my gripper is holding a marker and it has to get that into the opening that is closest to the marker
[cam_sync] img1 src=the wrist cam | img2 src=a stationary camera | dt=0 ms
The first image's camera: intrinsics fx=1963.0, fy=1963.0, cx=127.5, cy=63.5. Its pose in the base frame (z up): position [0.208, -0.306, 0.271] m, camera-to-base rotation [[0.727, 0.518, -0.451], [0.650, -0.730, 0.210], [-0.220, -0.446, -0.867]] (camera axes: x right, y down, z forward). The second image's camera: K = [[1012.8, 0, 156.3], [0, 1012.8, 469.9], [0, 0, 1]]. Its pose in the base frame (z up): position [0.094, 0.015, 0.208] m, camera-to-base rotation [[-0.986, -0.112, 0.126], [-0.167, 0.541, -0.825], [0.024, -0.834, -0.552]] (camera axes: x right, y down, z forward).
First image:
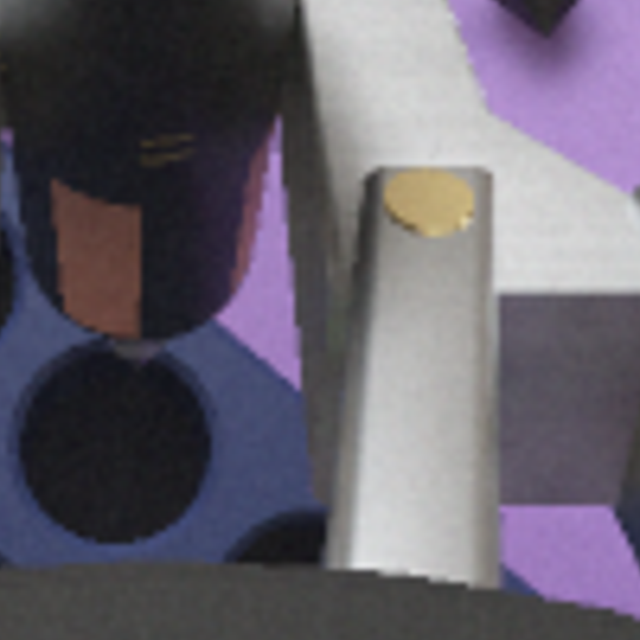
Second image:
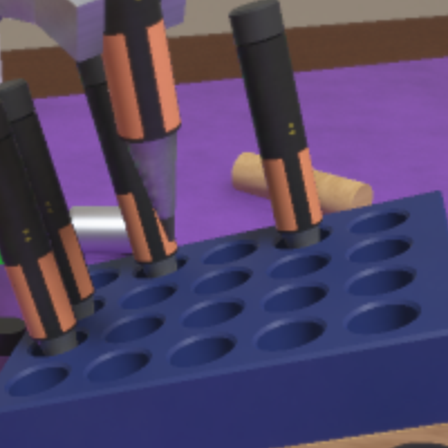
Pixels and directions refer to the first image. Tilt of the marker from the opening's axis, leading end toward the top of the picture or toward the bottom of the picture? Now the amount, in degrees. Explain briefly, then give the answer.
Leading end at [137, 358]
50 mm back along its center line: [140, 163]
If it were straight, that would be at [144, 269]
The difference has a component of 108.3 px toward the top of the picture
At about 13.45 px/mm, that's 108.3 / 13.45 = 8.1 mm
Its tail end leans asin(8.1 / 50) = 9° that way, so its leading end points toward the bottom of the picture
Final answer: down, 9°
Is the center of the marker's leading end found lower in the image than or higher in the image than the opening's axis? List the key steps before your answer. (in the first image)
Leading end at [137, 358], opening at [115, 445]
Gap along the axis ≈ 40.5 mm
Pushed straight in, it lands at [133, 402]
Its miss has a component of 42.5 px toward the top of the picture
Scale that way ≈ 8.7 px/mm
Offset = 42.5 / 8.7 = 4.9 mm
Final answer: higher
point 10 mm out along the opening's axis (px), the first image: [115, 437]
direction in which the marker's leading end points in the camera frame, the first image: [0.00, 0.42, 0.91]
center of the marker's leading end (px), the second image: [171, 240]
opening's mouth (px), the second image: [200, 349]
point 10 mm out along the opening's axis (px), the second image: [193, 322]
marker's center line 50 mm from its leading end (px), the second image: [140, 79]
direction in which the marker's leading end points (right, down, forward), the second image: [0.18, 0.77, 0.61]
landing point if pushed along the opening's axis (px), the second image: [203, 355]
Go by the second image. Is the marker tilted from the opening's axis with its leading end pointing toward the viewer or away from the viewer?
away
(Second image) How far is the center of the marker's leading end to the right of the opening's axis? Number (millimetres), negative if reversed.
+0.2
